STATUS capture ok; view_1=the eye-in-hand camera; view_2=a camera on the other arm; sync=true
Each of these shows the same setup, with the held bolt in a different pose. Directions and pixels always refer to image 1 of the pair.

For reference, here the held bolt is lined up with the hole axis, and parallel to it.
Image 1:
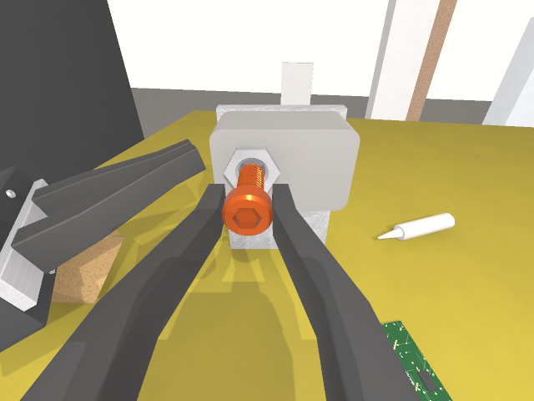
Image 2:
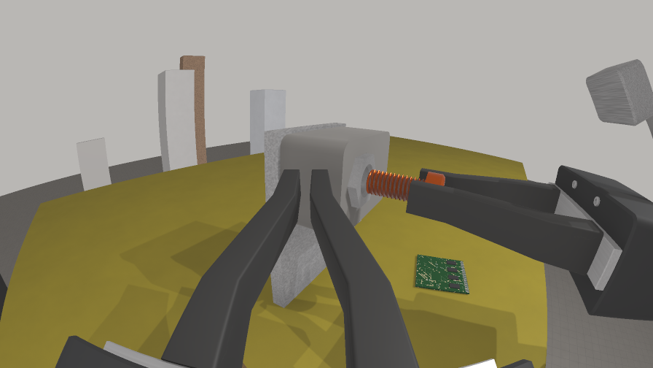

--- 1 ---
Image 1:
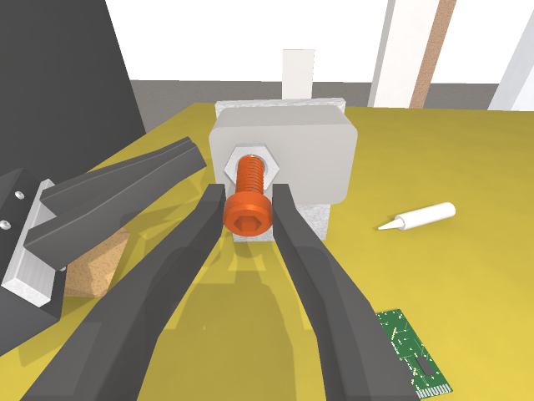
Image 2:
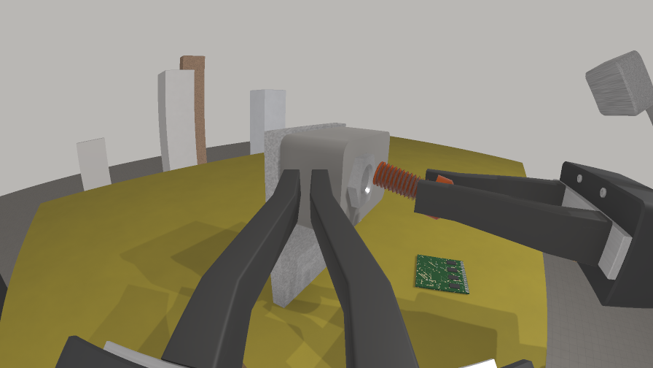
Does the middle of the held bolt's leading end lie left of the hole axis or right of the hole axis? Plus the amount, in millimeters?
0.9 mm left

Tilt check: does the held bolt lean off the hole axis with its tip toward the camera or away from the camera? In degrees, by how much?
11° toward
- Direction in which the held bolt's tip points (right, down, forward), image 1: [-0.01, -0.73, 0.68]

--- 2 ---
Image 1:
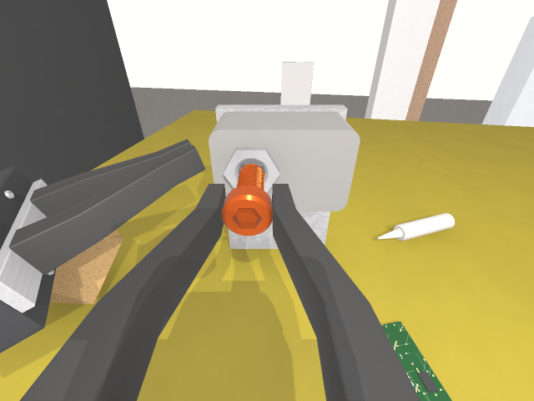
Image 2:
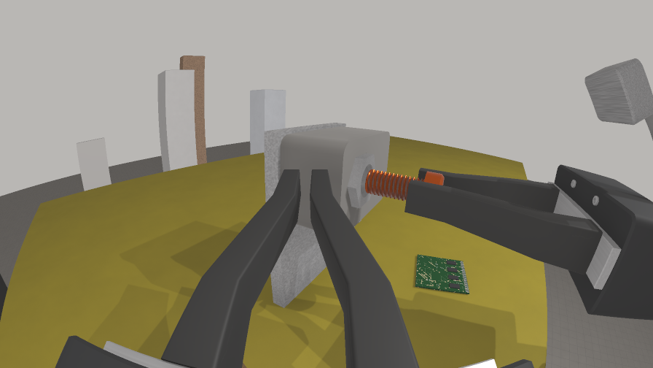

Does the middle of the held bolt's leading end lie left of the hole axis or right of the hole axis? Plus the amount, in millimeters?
0.3 mm right

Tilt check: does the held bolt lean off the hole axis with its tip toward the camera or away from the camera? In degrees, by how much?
0°
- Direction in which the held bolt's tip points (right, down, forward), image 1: [0.00, -0.55, 0.84]

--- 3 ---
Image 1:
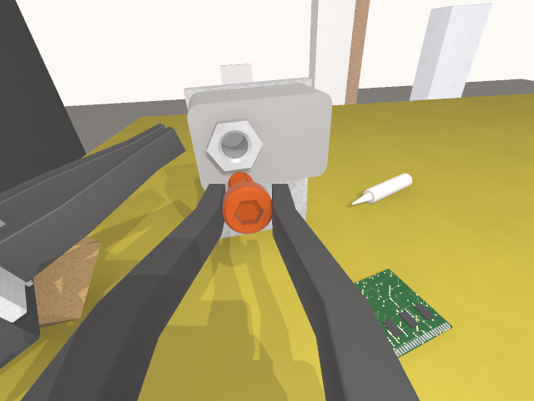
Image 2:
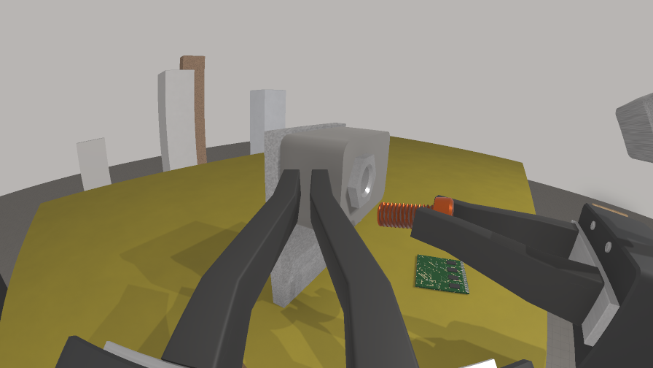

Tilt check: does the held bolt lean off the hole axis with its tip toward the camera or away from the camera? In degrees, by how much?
10° away
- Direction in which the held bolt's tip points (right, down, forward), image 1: [-0.19, -0.37, 0.91]
